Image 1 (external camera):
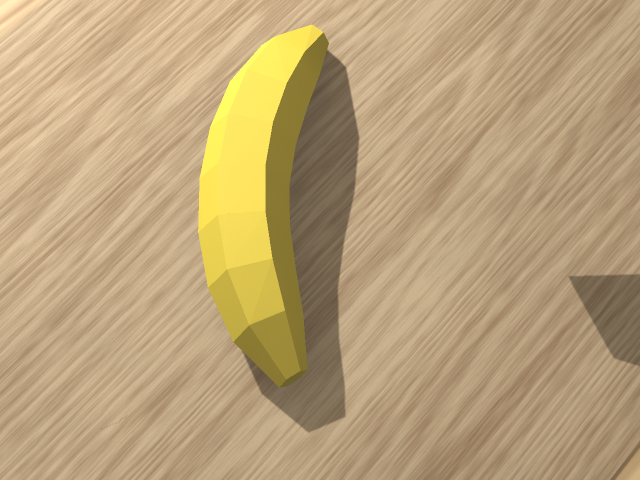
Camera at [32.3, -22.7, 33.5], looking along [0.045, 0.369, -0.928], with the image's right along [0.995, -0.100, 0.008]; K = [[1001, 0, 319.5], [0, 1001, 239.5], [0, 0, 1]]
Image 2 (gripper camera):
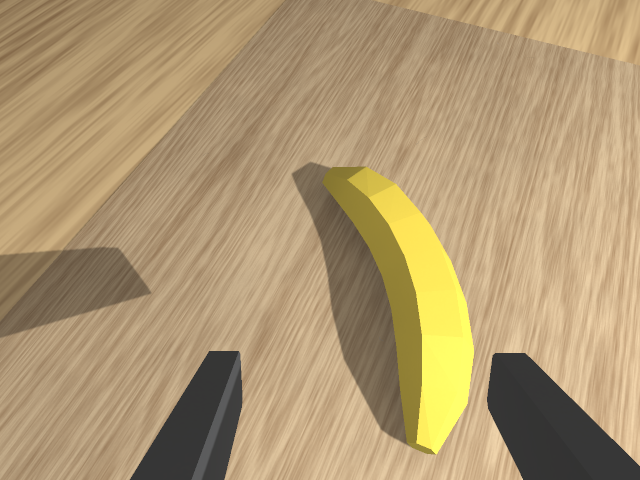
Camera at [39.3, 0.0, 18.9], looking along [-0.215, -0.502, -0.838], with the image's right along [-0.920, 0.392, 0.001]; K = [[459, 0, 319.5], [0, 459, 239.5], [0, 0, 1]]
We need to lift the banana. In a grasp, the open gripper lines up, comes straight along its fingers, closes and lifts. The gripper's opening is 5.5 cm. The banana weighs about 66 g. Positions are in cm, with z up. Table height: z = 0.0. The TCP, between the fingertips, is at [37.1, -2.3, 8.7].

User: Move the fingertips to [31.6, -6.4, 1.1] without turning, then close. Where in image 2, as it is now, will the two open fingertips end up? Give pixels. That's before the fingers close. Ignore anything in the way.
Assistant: [359, 291] and [487, 292]

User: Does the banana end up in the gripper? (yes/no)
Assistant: yes

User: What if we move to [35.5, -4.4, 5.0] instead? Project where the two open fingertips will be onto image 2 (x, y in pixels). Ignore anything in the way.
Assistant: [285, 331] and [457, 332]

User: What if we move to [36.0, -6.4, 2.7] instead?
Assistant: [259, 312] and [403, 313]

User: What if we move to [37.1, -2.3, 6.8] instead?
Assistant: [251, 397] and [466, 399]

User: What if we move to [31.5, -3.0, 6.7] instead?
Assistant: [430, 299] and [619, 301]
